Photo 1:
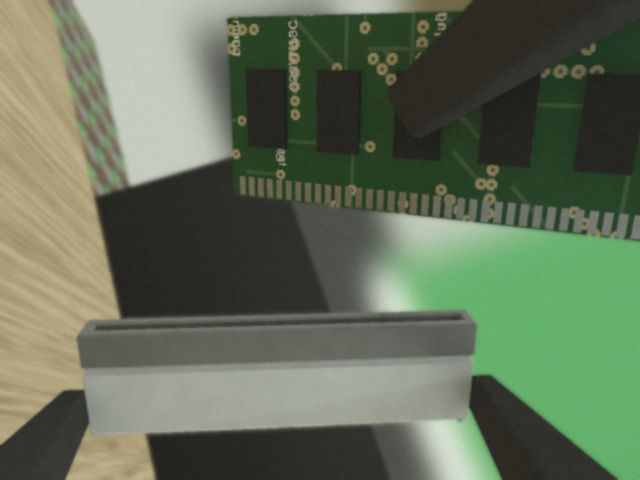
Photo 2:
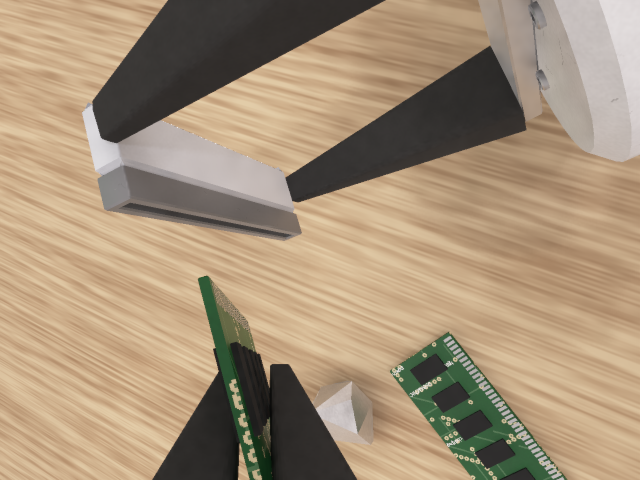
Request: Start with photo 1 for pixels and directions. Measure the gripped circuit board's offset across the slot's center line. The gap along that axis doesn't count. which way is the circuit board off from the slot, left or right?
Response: right
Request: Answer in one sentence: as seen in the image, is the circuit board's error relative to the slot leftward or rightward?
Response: Its error is rightward.
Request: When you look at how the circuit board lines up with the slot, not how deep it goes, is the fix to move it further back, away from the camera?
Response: Yes
